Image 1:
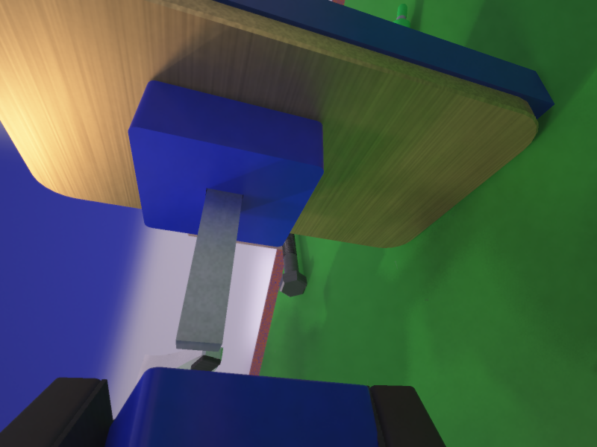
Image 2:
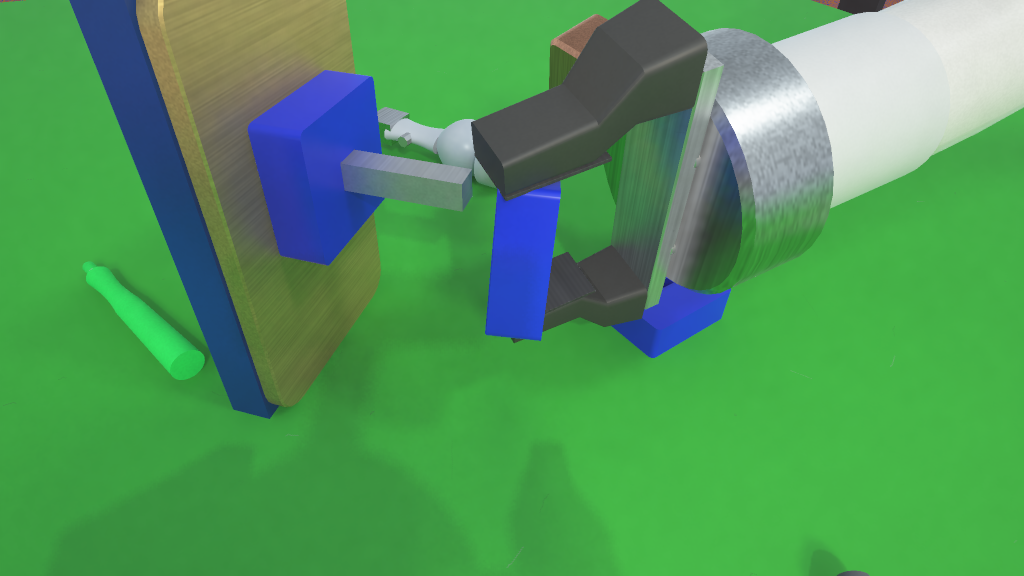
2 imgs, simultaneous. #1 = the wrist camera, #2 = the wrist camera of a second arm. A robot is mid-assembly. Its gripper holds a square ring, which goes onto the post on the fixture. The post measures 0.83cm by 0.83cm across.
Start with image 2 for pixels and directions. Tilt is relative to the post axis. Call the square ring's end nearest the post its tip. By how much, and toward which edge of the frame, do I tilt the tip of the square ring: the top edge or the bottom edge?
4° toward the top edge

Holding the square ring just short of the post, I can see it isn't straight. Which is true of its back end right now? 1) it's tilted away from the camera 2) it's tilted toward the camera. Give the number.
1

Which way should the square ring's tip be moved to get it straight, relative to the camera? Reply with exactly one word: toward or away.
away

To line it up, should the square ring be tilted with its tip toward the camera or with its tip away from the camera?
Tilt it 11° with its tip away from the camera.

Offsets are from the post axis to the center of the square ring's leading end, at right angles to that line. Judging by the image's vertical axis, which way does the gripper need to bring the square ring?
Up

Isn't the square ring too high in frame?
No

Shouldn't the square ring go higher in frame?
Yes
